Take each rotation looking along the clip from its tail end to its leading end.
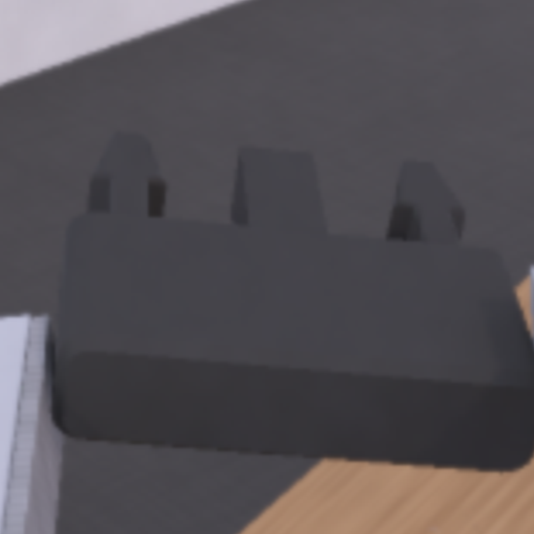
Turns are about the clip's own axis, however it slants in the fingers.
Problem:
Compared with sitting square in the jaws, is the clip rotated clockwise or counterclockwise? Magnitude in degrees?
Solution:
13° clockwise
